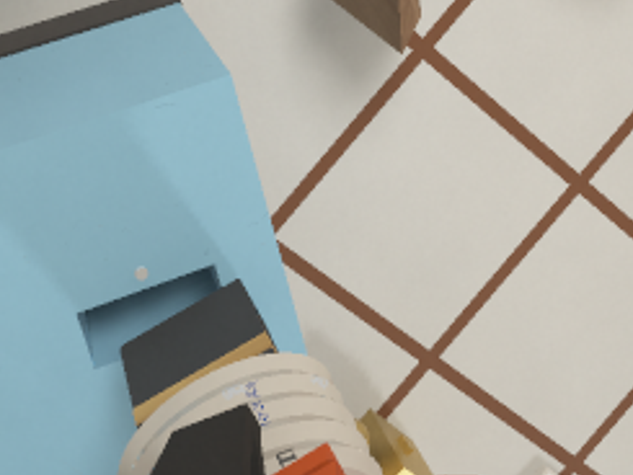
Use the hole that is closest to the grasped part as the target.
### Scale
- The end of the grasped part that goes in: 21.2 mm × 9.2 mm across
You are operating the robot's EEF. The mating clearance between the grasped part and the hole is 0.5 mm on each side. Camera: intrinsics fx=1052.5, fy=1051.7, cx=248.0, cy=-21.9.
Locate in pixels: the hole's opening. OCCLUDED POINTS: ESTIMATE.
(155, 316)
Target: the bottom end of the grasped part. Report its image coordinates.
(192, 332)
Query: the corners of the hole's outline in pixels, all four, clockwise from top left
(76, 313), (214, 263), (230, 319), (95, 369)
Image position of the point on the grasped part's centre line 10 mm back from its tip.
(205, 369)
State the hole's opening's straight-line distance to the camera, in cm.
17.2 cm
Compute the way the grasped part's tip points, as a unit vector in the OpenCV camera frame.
[-0.24, -0.22, 0.95]
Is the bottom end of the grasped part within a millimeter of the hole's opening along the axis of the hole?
yes
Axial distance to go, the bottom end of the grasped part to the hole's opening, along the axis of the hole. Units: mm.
0.2 mm
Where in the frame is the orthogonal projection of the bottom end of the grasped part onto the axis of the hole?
(155, 316)
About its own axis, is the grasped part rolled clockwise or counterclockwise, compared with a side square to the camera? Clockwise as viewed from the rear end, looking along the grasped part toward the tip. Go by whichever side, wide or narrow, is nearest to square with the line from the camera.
counterclockwise
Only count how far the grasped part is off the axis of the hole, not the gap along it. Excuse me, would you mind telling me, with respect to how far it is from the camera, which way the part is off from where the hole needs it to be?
Too far from the camera
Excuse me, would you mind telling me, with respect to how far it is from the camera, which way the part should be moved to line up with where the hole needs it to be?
Nearer the camera
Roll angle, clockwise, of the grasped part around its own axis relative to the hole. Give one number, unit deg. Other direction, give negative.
-11.5
